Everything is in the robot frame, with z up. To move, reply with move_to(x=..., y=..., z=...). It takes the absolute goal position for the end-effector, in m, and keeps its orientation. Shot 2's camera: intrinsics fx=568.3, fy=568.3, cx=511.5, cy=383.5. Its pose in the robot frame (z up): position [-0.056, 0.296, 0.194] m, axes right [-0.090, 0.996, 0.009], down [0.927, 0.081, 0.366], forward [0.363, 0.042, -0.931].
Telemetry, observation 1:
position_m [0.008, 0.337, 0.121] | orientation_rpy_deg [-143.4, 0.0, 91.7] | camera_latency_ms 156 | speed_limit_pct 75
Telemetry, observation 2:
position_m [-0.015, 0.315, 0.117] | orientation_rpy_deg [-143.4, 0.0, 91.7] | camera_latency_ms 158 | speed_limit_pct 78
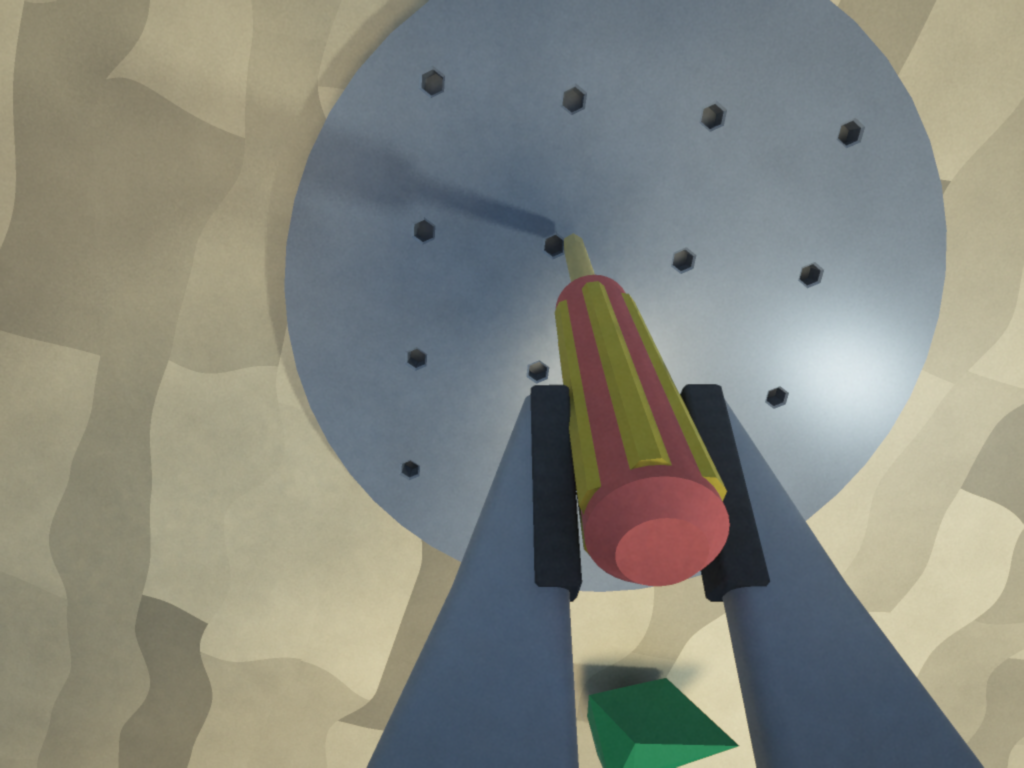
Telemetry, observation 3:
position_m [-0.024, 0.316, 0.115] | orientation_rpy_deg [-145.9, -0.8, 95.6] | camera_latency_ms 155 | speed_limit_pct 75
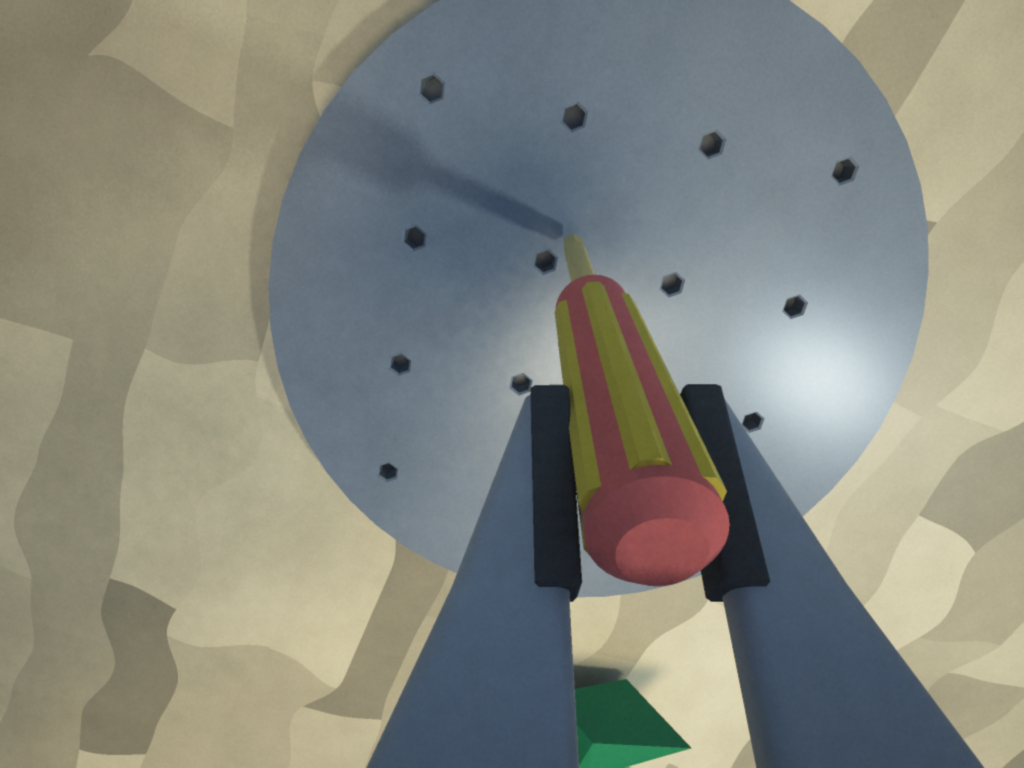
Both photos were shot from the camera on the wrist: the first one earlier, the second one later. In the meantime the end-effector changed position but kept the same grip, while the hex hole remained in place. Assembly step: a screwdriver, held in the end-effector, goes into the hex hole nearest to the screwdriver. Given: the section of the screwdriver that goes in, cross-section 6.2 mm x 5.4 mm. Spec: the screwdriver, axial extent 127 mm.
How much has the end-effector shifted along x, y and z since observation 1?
[-0.032, -0.021, -0.006]
